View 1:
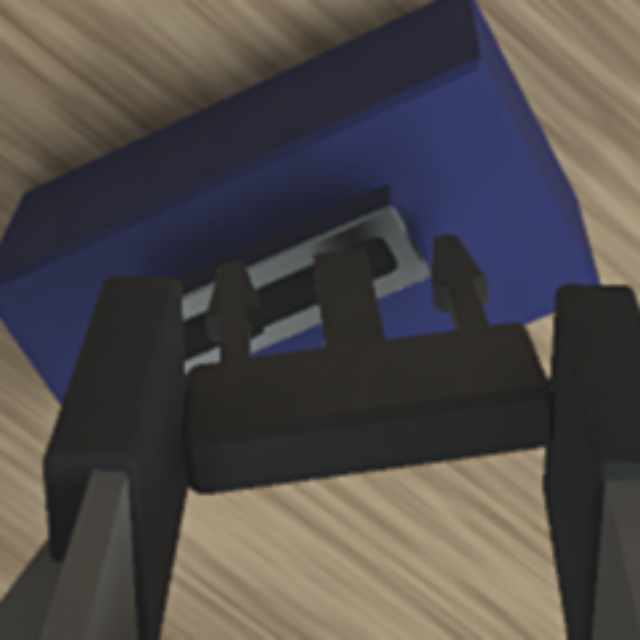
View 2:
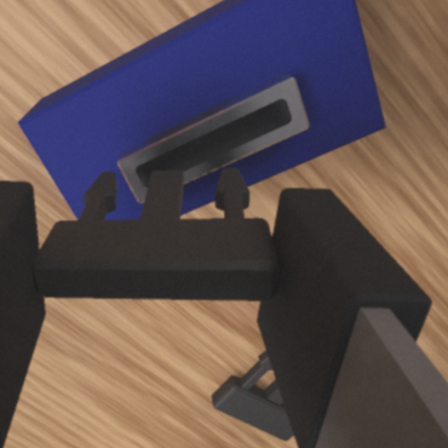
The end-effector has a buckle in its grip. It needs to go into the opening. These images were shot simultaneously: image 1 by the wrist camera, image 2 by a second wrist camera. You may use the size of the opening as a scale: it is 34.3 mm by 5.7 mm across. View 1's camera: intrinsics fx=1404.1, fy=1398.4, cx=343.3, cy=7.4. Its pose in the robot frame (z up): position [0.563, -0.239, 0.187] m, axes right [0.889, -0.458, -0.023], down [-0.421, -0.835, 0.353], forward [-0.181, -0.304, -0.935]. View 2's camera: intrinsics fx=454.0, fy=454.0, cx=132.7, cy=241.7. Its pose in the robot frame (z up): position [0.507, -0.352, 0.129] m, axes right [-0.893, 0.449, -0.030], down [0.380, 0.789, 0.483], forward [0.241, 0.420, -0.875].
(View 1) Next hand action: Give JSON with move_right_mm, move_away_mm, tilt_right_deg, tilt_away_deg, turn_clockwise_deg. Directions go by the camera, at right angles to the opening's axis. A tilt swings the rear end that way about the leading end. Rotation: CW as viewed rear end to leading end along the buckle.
{"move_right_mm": -8.2, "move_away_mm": 7.8, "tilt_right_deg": -6, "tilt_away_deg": 4, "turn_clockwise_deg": -22}
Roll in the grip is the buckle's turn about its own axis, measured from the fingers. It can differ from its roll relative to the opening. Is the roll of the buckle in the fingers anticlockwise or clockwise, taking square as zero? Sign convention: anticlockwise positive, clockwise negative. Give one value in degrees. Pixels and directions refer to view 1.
6
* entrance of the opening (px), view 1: (270, 303)
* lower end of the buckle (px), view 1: (340, 264)
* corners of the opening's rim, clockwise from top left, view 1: (142, 337), (381, 233), (402, 268), (164, 371)
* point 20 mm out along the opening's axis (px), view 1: (258, 400)
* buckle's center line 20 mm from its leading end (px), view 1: (355, 349)
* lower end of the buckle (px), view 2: (168, 178)
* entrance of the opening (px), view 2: (211, 145)
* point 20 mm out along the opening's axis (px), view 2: (224, 179)
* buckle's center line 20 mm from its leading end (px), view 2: (160, 224)
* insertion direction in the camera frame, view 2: [0.03, -0.48, 0.88]
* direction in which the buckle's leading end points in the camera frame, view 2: [0.14, -0.53, 0.84]
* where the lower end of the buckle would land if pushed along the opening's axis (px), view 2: (167, 175)
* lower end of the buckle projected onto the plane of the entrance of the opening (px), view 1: (340, 256)
